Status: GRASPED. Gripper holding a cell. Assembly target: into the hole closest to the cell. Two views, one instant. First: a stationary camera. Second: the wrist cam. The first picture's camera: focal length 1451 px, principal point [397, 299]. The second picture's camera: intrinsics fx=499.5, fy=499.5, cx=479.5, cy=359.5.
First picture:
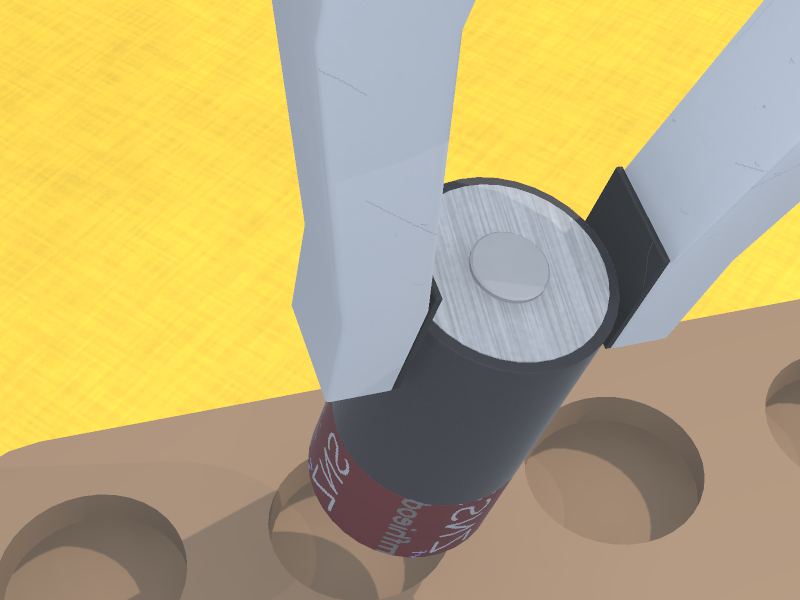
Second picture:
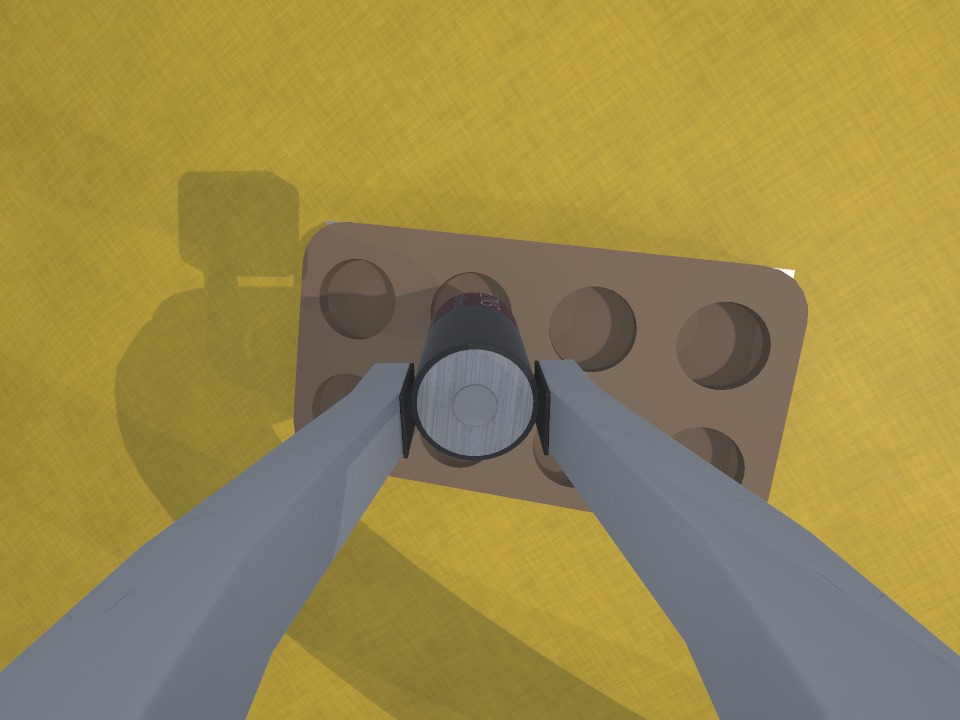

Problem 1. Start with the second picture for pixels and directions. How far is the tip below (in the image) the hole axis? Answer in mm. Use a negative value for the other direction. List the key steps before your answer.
Tip at [473, 336], hole at [470, 314]
Gap along the axis ≈ 22.9 mm
Pushed straight in, it lands at [483, 331]
Its miss has a component of 16.7 px toward the bottom of the picture
Scale that way ≈ 2.41 px/mm
Offset = 16.7 / 2.41 = 6.9 mm
Answer: 6.9
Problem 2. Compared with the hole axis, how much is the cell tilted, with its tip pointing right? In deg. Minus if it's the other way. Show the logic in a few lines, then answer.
Tip at [473, 336]
50 mm back along its center line: [474, 388]
If it were straight, that would be at [442, 352]
The difference has a component of 31.0 px right
At about 3.58 px/mm, that's 31.0 / 3.58 = 8.7 mm
Its back end leans asin(8.7 / 50) = 10° that way, so its tip points left
Answer: -10
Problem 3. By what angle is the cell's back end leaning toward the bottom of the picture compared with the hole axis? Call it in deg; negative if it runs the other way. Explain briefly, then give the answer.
Tip at [473, 336]
50 mm back along its center line: [474, 388]
If it were straight, that would be at [442, 352]
The difference has a component of 35.6 px toward the bottom of the picture
At about 3.61 px/mm, that's 35.6 / 3.61 = 9.9 mm
Its back end leans asin(9.9 / 50) = 11° that way, so its tip points toward the top of the picture
Answer: 11
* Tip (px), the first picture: [401, 469]
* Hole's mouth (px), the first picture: [360, 519]
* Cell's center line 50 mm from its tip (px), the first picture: [485, 312]
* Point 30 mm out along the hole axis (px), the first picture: [358, 422]
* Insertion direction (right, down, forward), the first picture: [-0.01, 0.66, 0.75]
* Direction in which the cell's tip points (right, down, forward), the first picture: [-0.24, 0.55, 0.80]
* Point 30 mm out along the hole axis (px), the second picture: [455, 318]
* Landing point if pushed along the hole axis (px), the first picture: [400, 540]
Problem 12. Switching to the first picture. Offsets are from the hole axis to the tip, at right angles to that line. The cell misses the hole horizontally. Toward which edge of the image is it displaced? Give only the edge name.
right
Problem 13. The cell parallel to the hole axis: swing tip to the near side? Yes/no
Yes
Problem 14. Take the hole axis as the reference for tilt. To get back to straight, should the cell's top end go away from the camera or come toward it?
Away
